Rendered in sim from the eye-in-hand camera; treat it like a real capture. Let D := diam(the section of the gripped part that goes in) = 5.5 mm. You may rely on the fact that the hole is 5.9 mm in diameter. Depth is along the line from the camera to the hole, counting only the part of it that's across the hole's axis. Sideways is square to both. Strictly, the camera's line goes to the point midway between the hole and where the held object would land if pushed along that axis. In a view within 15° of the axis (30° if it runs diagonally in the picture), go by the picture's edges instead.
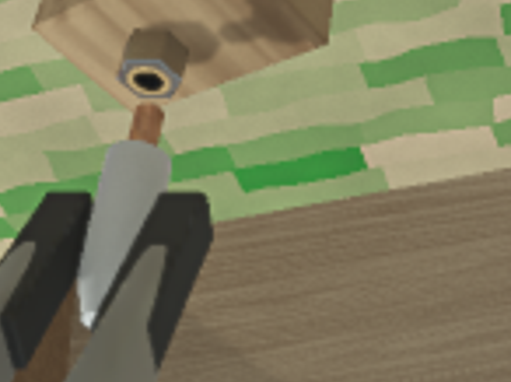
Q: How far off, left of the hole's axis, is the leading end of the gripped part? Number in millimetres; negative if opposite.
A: -2
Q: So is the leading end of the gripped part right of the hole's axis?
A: Yes
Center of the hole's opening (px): (148, 81)
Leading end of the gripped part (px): (150, 109)
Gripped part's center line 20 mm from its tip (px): (129, 204)
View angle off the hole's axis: 54 deg
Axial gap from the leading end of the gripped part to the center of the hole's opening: 6 mm
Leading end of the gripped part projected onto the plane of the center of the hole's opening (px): (157, 81)
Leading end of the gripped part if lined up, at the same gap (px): (141, 108)
